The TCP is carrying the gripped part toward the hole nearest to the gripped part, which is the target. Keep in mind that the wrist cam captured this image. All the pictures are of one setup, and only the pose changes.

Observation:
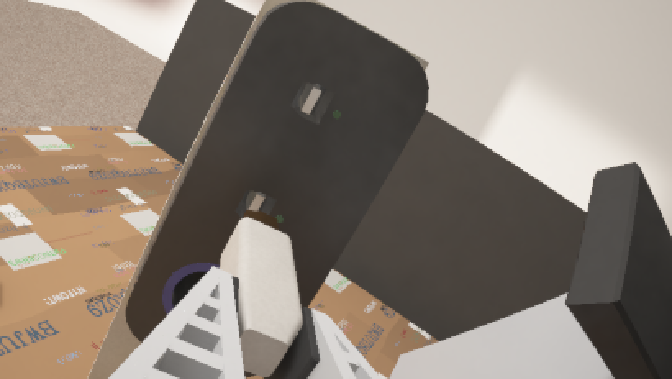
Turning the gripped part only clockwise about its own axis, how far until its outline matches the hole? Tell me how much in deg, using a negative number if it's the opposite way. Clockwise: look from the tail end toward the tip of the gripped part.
0
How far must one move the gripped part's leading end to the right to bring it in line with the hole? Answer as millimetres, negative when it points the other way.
0.0
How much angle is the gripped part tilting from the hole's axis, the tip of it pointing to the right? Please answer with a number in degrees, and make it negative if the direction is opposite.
0
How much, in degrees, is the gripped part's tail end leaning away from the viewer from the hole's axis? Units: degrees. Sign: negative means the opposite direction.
0
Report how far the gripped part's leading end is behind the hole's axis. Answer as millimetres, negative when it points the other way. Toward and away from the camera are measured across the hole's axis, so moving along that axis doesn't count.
0.0
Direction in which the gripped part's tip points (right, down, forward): [-0.01, -0.35, 0.94]
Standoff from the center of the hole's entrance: 11.5 mm

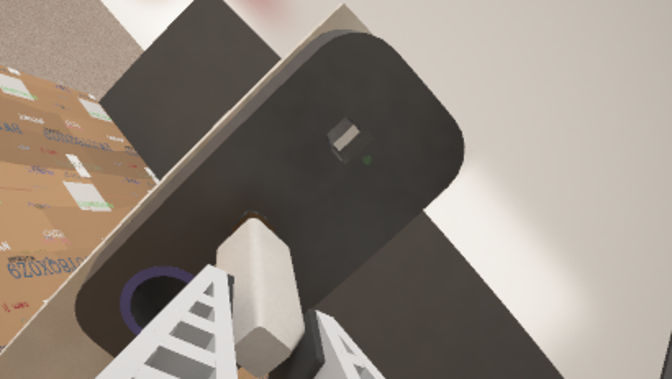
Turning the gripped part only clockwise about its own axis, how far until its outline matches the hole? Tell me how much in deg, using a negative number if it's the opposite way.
0
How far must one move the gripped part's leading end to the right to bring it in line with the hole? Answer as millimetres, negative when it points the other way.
0.0
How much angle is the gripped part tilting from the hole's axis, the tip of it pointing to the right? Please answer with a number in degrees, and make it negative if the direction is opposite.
0
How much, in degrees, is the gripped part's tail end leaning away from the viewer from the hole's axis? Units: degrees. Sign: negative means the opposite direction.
0
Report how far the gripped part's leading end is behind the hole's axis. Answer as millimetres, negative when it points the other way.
0.0
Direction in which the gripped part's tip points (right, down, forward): [-0.03, -0.33, 0.94]
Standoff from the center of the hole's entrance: 0.2 mm

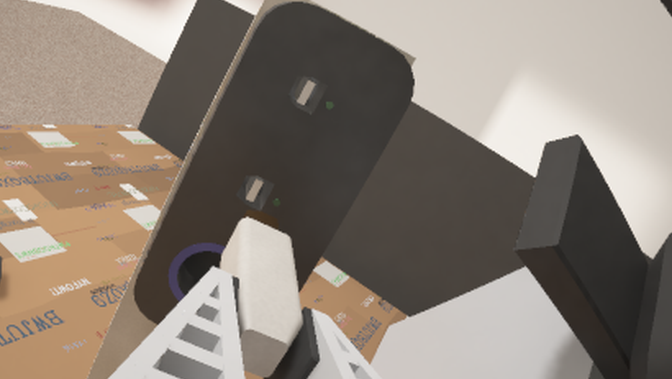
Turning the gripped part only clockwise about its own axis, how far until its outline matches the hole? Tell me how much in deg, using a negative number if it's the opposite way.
0
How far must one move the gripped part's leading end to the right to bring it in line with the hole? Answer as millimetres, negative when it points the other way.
-0.2
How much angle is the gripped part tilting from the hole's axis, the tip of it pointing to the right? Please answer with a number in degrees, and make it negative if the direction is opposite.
0
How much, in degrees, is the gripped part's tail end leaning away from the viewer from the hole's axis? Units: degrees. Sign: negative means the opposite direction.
0
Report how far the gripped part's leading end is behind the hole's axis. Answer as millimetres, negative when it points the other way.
-0.2
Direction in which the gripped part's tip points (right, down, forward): [-0.01, -0.35, 0.94]
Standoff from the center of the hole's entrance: 24.2 mm

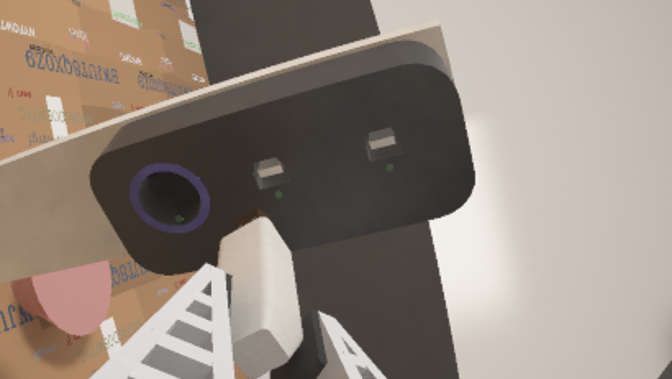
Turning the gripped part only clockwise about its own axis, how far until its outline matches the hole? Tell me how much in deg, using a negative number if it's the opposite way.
11
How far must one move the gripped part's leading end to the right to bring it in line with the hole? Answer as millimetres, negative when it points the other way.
0.5
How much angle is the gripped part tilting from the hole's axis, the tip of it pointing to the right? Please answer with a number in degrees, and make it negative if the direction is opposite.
-6
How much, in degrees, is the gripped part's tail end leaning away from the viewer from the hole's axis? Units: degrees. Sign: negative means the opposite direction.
-14
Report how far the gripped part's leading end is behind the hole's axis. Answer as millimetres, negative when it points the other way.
1.9
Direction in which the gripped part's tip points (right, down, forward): [-0.01, -0.35, 0.94]
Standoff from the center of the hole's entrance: 21.3 mm
